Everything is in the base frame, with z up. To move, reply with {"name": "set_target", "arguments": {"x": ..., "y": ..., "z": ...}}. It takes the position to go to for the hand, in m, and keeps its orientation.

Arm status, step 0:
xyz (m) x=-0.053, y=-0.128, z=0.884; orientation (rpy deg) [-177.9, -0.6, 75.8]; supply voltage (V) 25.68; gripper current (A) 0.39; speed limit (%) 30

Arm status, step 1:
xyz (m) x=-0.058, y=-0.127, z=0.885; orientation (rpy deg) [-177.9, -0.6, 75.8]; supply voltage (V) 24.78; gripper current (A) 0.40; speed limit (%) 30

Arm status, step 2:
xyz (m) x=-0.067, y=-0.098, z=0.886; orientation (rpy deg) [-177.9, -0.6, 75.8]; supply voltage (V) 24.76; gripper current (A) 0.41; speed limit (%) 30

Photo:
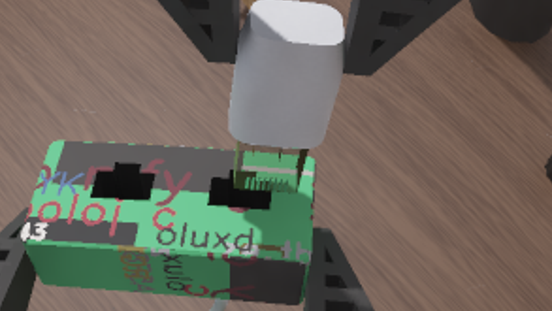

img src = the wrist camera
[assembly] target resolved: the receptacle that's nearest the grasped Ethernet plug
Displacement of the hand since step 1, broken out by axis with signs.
x=-0.009, y=0.029, z=0.001

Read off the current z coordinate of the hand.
0.886 m
